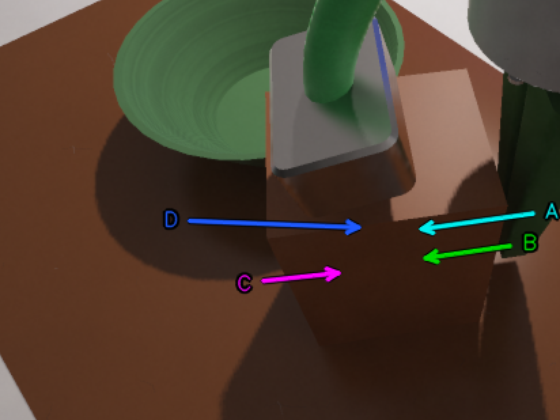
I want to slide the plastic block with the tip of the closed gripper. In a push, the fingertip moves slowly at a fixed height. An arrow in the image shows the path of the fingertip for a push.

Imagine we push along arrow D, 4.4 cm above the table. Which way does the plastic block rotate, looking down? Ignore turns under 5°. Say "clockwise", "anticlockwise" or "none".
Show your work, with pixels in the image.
The push goes from (189, 220) to (358, 227).
In the image, it goes mostly right.
The center of mass is at (385, 220). Projected to the push's height, it's at (386, 228).
The push's line passes through the center of mass.
Pushing right, through the center of mass, slides it with almost no turn.
Answer: none
